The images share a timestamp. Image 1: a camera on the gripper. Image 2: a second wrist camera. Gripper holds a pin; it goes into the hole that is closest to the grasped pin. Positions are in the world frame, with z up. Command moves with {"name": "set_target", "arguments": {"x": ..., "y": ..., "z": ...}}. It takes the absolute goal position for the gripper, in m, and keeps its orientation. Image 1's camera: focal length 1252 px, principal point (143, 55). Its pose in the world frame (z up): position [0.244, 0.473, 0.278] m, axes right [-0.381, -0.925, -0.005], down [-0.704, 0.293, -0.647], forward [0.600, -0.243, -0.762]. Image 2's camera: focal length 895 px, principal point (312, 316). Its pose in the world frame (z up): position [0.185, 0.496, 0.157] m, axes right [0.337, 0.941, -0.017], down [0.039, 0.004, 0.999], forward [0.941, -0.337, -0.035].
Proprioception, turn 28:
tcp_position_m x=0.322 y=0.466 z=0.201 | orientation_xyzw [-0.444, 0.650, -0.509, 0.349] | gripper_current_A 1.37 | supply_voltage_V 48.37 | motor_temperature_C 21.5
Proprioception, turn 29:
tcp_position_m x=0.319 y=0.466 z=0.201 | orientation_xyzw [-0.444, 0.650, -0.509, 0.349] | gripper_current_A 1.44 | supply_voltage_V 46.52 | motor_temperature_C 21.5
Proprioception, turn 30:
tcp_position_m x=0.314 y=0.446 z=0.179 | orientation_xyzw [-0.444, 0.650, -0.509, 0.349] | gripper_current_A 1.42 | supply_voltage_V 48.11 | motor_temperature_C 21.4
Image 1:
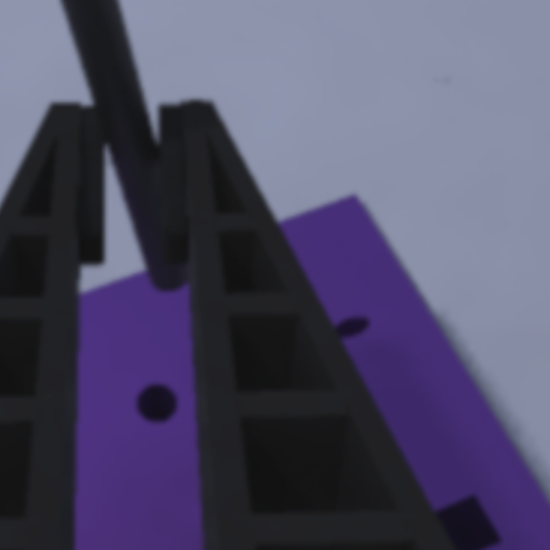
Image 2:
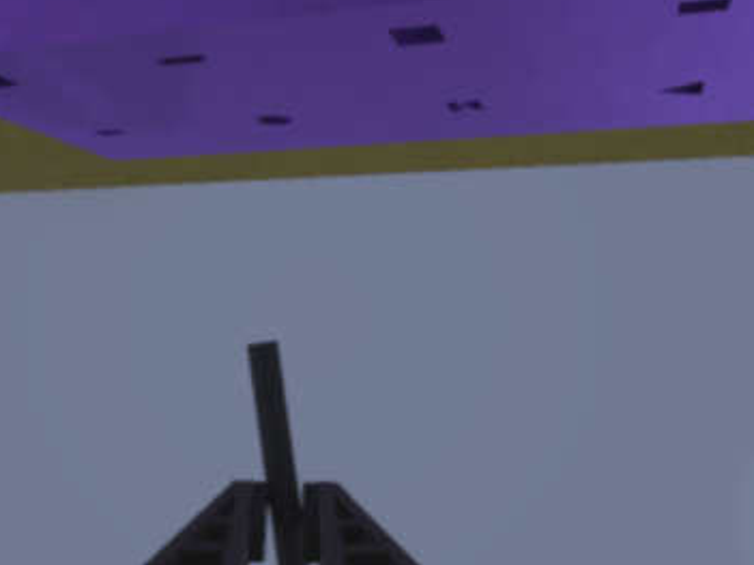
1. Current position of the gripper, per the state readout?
x=0.314 y=0.446 z=0.179
